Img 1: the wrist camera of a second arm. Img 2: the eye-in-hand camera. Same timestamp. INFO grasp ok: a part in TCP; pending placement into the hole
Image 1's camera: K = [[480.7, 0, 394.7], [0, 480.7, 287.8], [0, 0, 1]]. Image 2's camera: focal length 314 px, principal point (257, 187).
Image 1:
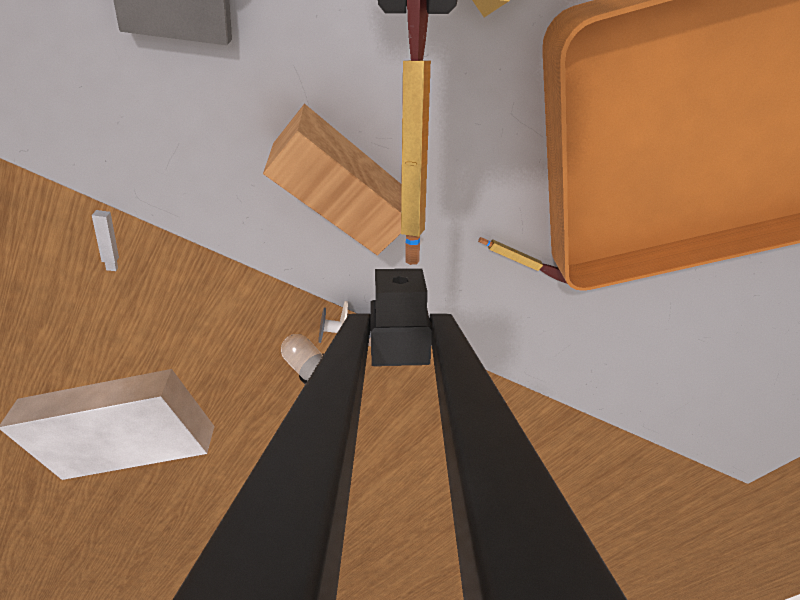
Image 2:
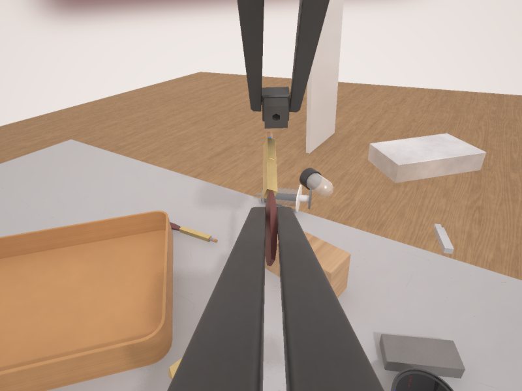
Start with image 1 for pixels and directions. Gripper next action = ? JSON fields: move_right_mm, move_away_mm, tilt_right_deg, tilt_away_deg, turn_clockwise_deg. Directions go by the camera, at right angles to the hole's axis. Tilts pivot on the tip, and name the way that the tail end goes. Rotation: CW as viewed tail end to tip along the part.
{"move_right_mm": -3.5, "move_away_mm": -11.2, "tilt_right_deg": 0, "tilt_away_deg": -1, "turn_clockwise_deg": -22}
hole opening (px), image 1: (400, 279)
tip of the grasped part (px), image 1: (412, 262)
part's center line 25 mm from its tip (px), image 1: (414, 180)
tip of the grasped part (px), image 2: (269, 133)
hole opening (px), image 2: (276, 117)
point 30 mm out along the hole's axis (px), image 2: (277, 145)
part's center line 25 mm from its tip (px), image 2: (269, 157)
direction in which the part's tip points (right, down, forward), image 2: [0.02, -0.67, 0.74]
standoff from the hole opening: 0.4 mm
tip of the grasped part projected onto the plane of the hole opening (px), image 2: (269, 133)
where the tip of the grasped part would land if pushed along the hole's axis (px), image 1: (412, 263)
